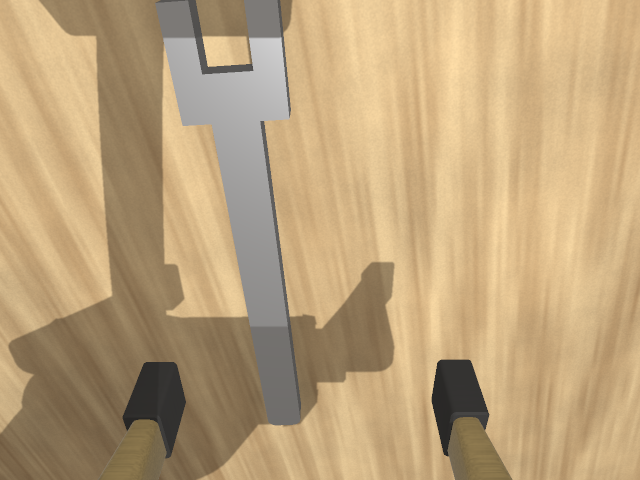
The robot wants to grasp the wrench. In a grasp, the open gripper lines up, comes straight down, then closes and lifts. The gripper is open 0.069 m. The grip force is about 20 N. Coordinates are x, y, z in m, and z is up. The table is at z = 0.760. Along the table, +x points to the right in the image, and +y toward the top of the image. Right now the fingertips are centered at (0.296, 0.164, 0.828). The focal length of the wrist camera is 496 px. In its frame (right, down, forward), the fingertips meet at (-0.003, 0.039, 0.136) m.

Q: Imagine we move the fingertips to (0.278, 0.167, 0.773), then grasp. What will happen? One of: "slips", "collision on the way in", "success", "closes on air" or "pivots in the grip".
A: closes on air

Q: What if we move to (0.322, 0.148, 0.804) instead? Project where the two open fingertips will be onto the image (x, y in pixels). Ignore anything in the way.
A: (283, 358) and (490, 357)

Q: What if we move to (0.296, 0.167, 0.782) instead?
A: (211, 273) and (409, 271)

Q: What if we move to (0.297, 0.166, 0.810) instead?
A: (197, 331) and (426, 329)

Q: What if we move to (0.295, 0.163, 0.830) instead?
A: (176, 388) and (430, 386)

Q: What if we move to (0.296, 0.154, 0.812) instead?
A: (199, 364) and (419, 362)
